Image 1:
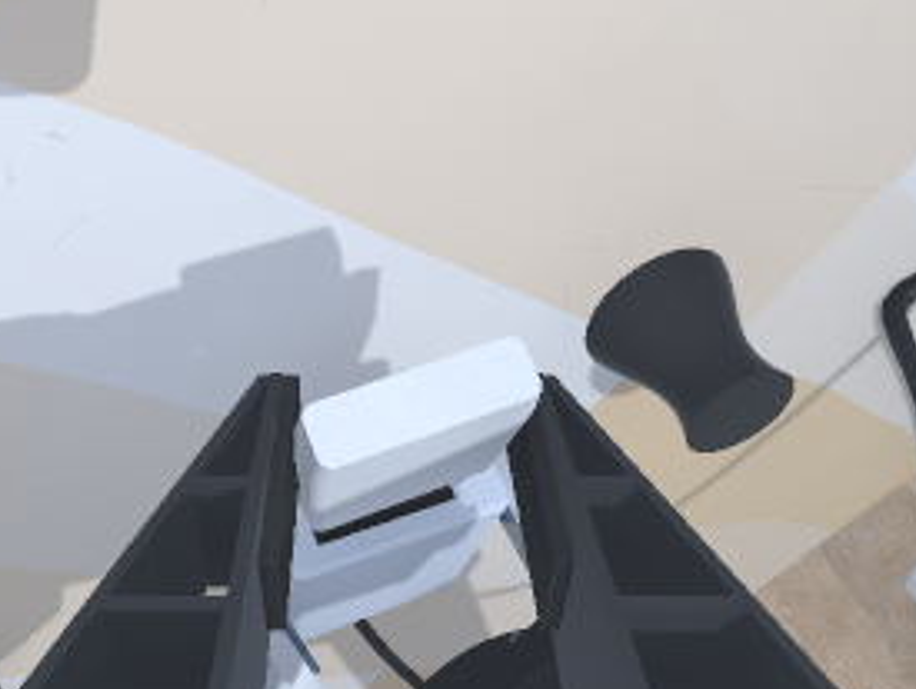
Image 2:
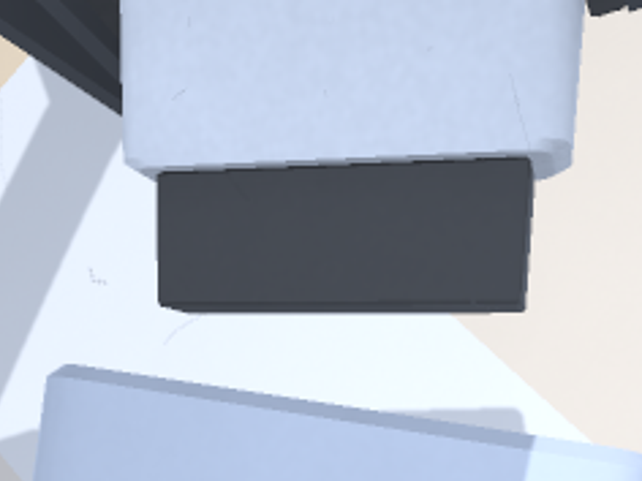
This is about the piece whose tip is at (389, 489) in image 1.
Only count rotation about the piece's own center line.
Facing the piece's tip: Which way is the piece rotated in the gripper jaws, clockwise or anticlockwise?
clockwise

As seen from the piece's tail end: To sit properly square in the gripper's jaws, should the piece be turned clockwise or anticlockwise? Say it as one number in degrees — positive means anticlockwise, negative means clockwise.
-22

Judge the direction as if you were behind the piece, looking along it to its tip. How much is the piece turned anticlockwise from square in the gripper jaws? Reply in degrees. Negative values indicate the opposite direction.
22

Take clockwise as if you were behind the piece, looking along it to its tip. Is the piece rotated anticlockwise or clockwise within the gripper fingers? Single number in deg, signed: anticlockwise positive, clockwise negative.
22
